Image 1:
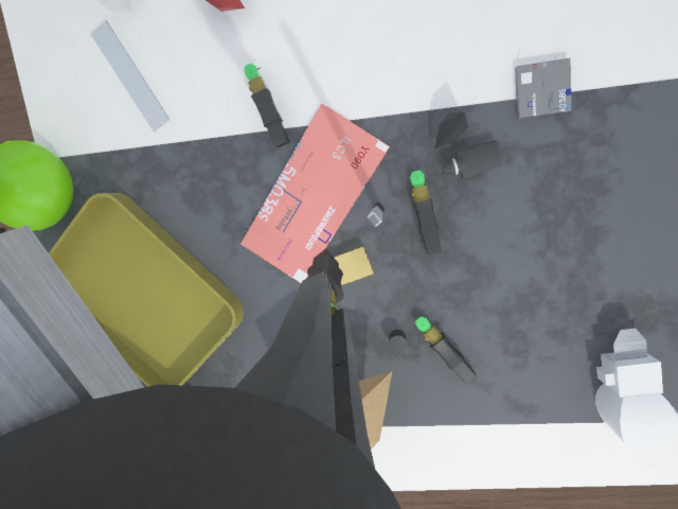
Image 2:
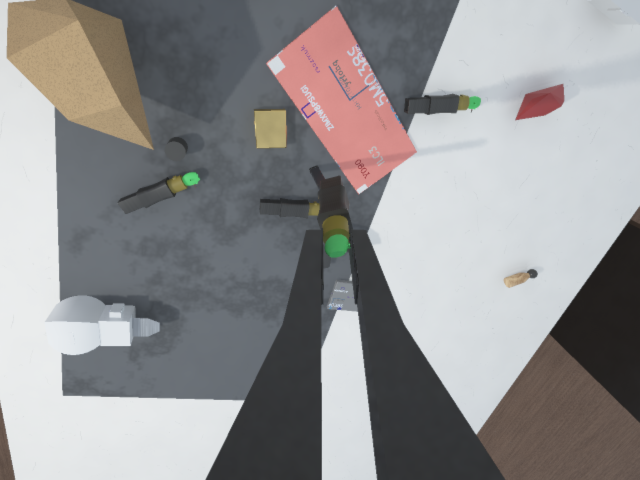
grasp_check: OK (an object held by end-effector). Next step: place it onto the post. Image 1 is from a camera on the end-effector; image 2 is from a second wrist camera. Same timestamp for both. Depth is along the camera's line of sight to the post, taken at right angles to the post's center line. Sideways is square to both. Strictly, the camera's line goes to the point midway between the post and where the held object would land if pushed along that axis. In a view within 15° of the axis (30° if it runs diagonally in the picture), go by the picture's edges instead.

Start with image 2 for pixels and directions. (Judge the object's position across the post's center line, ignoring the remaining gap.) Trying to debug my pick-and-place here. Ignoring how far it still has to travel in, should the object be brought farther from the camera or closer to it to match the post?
Farther
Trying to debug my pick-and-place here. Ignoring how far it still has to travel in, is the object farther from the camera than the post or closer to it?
Closer
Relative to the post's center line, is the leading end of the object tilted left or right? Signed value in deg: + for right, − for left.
11
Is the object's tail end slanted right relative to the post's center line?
no
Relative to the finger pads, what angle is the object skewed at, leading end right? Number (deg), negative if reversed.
0
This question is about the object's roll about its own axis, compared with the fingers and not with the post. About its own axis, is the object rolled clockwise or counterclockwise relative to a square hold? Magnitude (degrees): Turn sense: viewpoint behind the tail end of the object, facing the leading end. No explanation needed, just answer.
16 deg counterclockwise
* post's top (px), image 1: (374, 219)
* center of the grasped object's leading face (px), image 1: (326, 260)
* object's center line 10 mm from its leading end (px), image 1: (325, 267)
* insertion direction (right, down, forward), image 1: [0.12, -0.17, 0.98]
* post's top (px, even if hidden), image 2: (348, 233)
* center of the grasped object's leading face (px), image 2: (332, 184)
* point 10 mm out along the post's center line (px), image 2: (353, 241)
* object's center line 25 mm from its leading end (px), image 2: (334, 206)
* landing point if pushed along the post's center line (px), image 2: (332, 184)
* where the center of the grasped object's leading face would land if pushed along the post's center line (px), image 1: (326, 260)
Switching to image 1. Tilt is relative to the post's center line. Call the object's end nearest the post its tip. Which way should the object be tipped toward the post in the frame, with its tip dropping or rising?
dropping
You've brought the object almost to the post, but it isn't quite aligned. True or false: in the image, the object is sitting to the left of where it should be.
True
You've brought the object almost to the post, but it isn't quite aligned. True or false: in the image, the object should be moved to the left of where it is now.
False
